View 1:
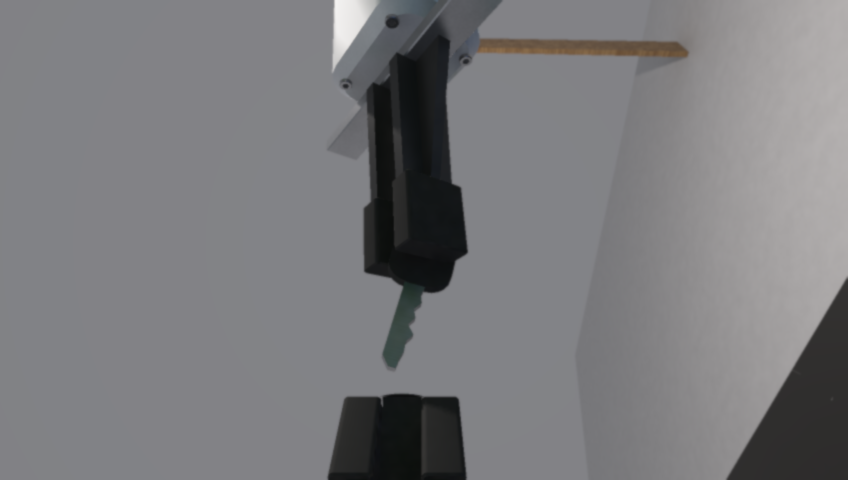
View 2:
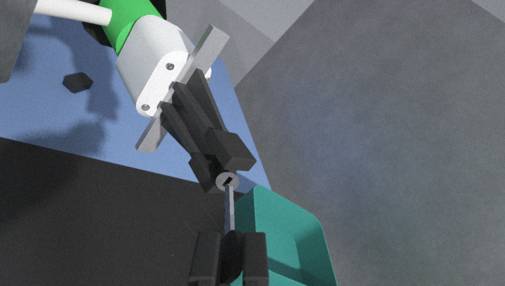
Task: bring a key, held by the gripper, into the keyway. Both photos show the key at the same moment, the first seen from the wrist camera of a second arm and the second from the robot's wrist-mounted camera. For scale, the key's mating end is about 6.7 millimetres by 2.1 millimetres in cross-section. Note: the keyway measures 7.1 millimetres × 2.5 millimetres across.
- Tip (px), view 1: [391, 369]
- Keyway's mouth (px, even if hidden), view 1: [402, 399]
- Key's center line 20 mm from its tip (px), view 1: [409, 307]
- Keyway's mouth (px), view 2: [227, 181]
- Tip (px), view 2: [228, 185]
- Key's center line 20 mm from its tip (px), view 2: [228, 220]
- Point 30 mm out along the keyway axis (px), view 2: [224, 220]
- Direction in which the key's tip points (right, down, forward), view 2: [-0.08, -0.71, 0.70]
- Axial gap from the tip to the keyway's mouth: 7.4 mm
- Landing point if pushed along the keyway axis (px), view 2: [228, 177]
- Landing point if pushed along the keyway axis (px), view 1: [390, 398]

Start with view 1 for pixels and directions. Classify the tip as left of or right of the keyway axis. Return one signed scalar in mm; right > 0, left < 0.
-3.1

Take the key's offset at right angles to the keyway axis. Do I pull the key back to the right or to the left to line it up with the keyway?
right

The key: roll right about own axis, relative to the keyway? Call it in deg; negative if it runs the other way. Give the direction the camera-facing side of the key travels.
+7

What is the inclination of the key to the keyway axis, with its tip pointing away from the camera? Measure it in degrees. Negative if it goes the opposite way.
-12

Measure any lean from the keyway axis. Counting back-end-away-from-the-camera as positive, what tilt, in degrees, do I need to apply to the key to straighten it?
-12 degrees

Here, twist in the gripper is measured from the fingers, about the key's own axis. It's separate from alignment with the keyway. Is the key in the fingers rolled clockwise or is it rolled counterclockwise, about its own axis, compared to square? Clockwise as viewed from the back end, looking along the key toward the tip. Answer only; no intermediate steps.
Clockwise

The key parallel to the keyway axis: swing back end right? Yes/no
No

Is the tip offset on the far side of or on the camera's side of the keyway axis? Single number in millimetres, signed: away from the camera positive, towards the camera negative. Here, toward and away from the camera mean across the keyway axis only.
-1.1
